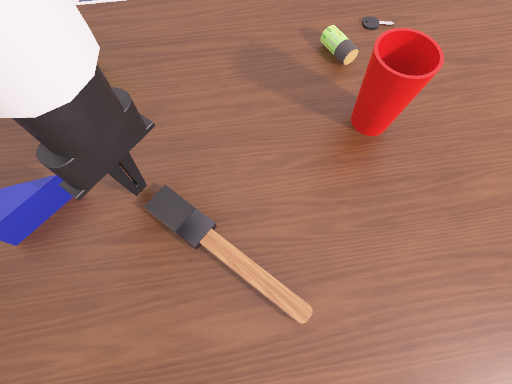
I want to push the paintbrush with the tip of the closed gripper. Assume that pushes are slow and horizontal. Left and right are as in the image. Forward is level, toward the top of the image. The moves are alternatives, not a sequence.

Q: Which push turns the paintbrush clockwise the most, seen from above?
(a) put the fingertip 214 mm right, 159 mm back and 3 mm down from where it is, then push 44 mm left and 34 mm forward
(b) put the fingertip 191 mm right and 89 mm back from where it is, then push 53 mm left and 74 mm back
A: (b)

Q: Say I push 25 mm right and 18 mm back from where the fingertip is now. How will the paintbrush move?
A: It slides along with almost no turn.

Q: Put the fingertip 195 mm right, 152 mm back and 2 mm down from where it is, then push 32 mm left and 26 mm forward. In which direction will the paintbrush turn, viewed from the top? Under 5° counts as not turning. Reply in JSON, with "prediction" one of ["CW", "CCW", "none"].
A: {"prediction": "none"}
